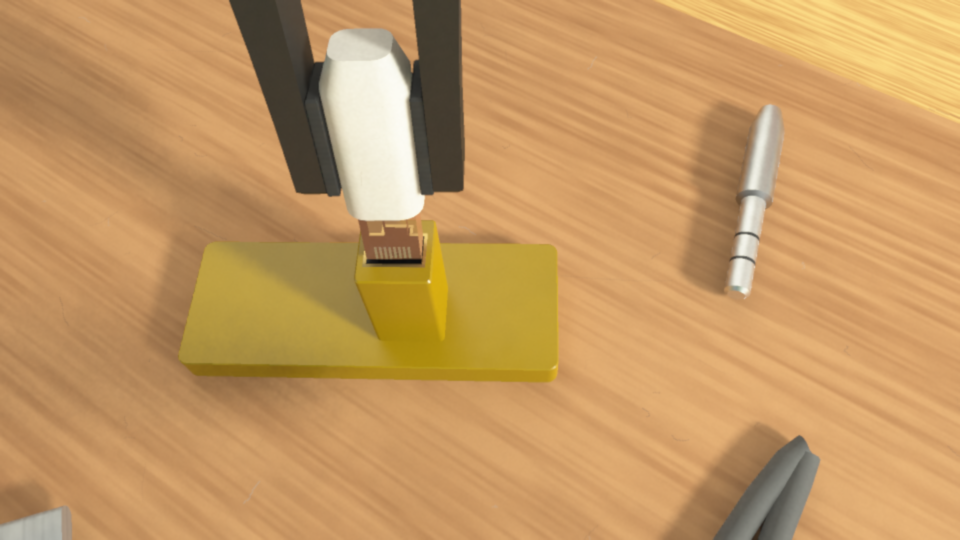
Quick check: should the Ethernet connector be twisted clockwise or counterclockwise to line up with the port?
clockwise

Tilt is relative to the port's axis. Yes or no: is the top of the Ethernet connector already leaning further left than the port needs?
no

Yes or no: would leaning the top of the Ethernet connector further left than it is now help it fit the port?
yes

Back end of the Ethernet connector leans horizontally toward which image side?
Right

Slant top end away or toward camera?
toward

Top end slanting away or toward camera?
away

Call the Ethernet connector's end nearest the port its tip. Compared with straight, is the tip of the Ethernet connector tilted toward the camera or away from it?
The tip is tilted 10° toward the camera.
